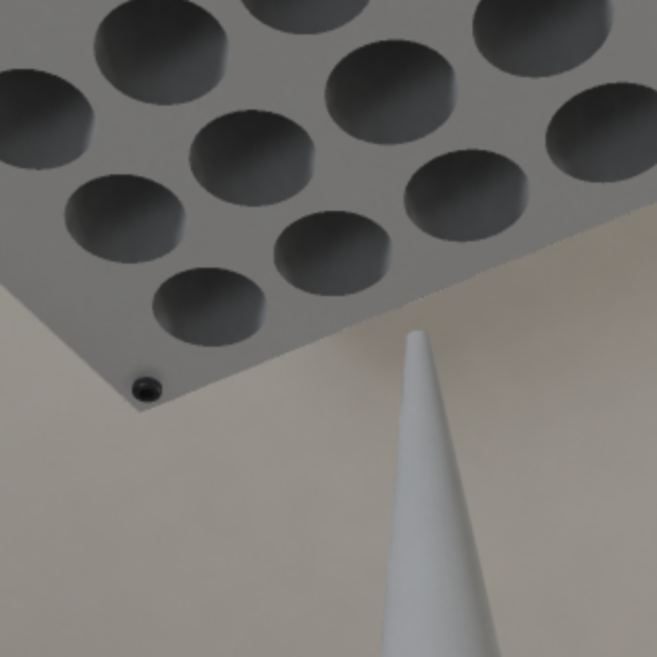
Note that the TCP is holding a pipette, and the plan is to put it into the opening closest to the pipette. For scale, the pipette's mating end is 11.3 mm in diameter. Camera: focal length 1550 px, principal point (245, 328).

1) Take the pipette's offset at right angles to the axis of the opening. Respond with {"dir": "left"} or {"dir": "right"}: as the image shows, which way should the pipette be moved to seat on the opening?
{"dir": "left"}
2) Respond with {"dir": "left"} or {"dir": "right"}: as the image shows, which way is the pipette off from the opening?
{"dir": "right"}
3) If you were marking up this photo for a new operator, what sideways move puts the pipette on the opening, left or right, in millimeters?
Left, 1.0 mm
